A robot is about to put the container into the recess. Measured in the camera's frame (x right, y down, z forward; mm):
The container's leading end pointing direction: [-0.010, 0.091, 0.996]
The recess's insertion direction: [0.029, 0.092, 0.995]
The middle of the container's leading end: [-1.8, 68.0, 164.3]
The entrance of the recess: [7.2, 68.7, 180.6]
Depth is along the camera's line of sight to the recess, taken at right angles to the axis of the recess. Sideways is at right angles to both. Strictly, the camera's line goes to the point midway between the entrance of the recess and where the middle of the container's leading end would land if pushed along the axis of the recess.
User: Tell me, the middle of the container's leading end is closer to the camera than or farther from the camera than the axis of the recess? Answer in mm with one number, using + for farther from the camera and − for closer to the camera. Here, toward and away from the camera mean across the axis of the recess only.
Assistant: +1.2
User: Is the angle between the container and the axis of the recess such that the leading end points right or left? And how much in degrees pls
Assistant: Left, 2.2 degrees
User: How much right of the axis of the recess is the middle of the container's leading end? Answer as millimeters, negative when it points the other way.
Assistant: -8.5
